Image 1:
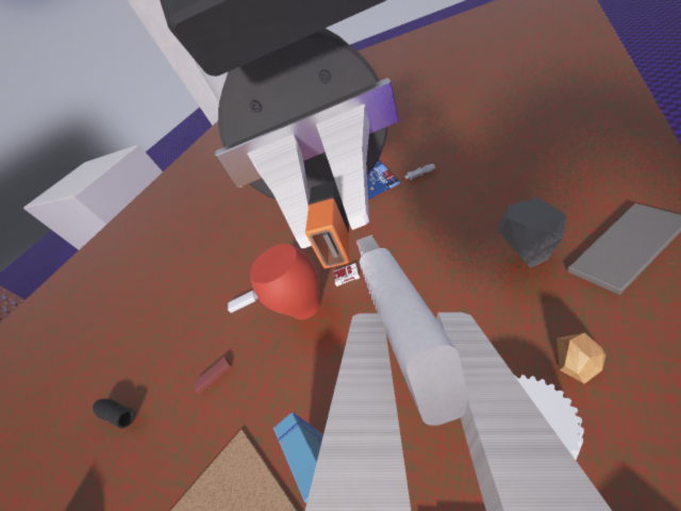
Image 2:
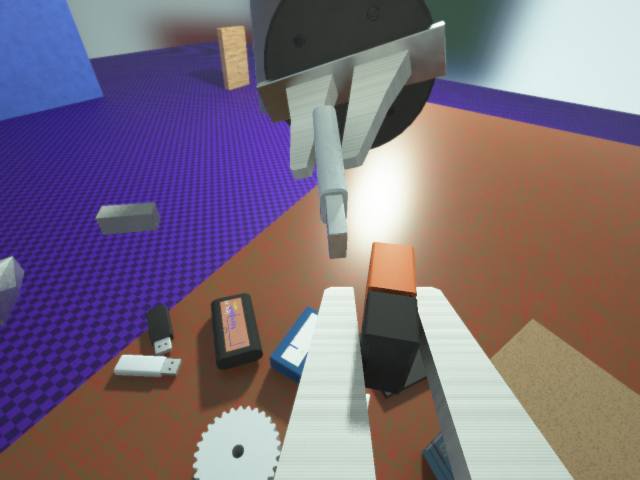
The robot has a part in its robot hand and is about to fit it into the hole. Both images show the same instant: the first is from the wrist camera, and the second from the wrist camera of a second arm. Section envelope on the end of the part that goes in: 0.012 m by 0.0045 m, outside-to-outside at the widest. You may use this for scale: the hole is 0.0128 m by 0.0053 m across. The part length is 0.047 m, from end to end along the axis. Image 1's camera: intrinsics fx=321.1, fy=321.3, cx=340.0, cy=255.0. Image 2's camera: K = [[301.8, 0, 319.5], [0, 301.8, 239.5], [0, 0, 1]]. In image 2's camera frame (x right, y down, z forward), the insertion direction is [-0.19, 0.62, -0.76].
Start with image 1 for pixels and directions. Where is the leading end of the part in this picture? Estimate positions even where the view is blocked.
(369, 256)
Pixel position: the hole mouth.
(328, 249)
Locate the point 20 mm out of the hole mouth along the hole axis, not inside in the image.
(325, 304)
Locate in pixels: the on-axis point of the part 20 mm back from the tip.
(389, 292)
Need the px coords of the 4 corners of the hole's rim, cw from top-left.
(311, 235), (329, 231), (343, 261), (327, 264)
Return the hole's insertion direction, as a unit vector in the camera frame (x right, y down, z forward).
[0.01, -0.71, 0.70]
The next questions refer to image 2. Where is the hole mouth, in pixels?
(387, 270)
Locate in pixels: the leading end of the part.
(338, 247)
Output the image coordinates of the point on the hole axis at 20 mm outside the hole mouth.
(389, 219)
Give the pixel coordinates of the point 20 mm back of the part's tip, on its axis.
(331, 186)
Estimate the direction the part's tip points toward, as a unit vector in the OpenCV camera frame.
[0.06, 0.84, -0.53]
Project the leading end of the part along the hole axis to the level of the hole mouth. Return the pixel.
(334, 264)
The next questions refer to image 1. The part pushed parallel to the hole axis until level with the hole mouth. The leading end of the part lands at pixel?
(368, 241)
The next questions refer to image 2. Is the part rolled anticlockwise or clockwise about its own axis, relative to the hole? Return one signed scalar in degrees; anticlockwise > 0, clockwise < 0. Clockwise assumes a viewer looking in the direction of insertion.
-1
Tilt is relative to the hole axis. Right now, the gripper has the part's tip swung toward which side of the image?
Right
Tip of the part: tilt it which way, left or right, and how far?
14° to the left
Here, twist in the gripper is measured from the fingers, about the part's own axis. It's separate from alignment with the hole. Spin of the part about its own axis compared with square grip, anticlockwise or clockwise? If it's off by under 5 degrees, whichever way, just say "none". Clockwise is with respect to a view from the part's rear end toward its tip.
anticlockwise
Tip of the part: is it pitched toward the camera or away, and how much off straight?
Away, 19°
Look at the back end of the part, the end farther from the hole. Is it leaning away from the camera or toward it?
Toward it
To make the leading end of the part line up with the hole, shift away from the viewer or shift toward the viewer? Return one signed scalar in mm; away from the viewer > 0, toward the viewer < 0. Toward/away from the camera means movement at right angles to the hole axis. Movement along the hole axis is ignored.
-0.7
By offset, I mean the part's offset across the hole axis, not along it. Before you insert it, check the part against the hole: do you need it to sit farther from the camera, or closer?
Closer
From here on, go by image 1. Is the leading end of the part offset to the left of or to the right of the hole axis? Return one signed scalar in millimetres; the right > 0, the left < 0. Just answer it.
11.9
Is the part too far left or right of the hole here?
right
